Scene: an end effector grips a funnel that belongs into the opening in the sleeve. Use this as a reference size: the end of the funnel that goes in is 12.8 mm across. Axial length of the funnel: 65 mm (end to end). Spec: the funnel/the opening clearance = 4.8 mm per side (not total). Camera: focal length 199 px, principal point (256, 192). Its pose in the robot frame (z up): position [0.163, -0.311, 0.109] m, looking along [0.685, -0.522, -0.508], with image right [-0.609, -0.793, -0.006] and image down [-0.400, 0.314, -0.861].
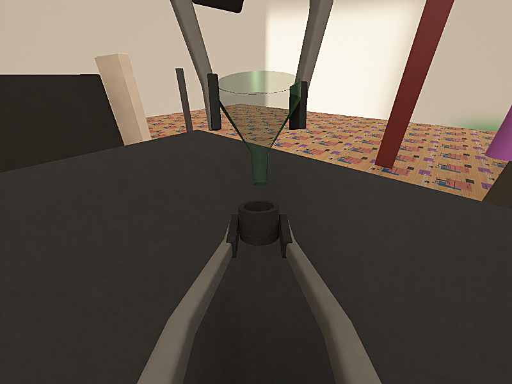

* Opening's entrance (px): (258, 206)
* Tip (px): (260, 184)
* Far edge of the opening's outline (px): (258, 201)
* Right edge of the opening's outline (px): (273, 205)
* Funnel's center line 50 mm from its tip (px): (258, 110)
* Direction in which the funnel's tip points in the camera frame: [0.03, 0.97, 0.25]
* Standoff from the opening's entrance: 15.9 mm
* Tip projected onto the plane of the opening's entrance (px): (260, 204)
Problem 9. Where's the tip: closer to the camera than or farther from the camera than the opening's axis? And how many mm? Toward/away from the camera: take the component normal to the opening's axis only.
Hard to tell from this view: somewhere between 3.0 mm closer and 7.0 mm farther. I'd look again from closer, or from another side.
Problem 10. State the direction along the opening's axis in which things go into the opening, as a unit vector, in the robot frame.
[-0.23, 0.15, -0.96]
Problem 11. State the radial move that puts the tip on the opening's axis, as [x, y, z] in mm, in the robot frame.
[-0.9, 2.7, 0.6]
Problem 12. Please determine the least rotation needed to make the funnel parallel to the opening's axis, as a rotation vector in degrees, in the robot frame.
[0, 0, 0]
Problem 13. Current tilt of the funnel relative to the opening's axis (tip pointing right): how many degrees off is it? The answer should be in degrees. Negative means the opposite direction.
0
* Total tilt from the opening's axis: 0 deg
